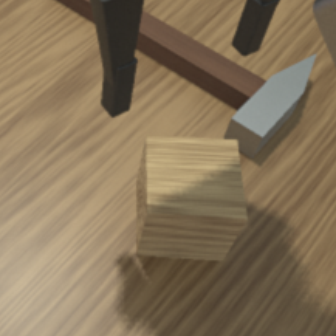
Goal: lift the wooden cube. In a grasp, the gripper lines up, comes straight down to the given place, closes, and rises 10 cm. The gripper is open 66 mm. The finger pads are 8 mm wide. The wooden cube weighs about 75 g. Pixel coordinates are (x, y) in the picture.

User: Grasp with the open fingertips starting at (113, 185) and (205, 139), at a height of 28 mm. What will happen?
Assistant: It slips out as the fingers close.
